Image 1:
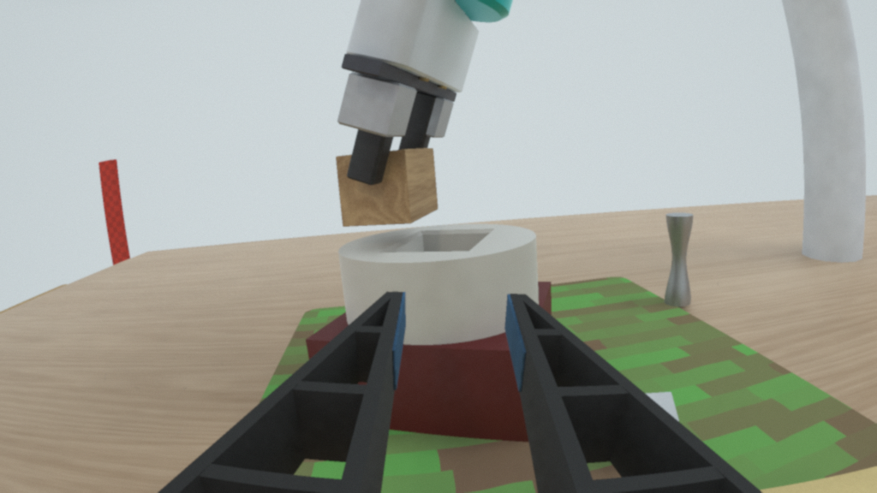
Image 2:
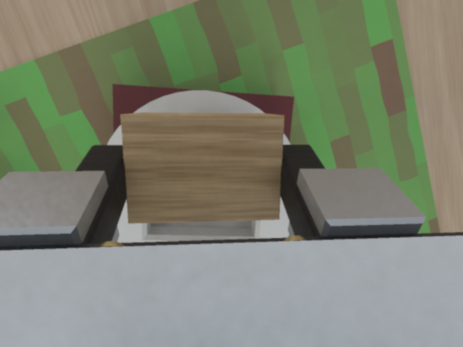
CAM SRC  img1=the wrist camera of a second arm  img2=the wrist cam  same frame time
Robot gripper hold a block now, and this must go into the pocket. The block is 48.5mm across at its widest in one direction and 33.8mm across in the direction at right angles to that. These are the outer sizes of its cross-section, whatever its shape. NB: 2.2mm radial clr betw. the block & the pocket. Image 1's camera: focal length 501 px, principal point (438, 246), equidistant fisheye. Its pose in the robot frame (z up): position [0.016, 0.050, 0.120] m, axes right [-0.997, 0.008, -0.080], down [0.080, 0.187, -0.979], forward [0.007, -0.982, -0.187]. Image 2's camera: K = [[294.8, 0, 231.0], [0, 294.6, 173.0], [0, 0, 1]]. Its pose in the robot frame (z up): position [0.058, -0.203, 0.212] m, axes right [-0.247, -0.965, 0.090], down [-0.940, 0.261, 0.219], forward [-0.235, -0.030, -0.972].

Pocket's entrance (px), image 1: (441, 239)
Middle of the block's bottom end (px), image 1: (393, 217)
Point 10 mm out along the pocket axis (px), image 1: (439, 219)
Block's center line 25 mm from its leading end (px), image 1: (389, 167)
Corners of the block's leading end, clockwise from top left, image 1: (342, 227), (379, 212), (438, 209), (411, 223)
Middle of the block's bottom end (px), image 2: (204, 154)
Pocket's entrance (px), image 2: (203, 200)
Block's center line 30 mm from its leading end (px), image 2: (204, 168)
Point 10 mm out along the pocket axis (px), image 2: (203, 207)
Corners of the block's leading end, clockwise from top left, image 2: (143, 112), (263, 113), (260, 191), (147, 193)
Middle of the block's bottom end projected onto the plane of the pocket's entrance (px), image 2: (204, 150)
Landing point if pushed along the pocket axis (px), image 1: (395, 240)

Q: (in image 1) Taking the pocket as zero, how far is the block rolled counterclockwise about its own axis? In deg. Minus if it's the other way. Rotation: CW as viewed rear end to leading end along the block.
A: 3

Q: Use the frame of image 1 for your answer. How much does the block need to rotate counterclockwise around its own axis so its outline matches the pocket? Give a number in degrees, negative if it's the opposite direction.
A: -3

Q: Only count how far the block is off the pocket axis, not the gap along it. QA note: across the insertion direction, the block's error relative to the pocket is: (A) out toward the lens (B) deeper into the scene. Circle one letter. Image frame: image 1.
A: B

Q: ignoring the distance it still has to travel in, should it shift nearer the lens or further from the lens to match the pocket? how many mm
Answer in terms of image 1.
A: nearer the lens, 8.0 mm

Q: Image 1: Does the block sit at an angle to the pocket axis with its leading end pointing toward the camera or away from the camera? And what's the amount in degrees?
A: 0°

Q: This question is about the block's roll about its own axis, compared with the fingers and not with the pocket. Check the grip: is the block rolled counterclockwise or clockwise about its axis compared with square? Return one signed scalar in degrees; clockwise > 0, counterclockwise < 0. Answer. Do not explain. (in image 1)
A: 0
